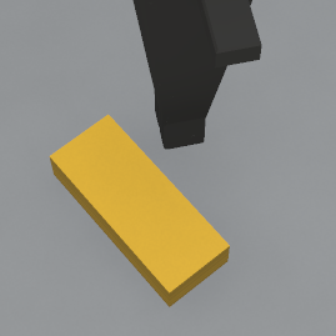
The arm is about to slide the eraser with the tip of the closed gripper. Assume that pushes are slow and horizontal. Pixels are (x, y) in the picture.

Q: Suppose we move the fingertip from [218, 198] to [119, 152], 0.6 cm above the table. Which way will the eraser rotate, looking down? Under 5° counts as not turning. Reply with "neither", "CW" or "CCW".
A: CCW
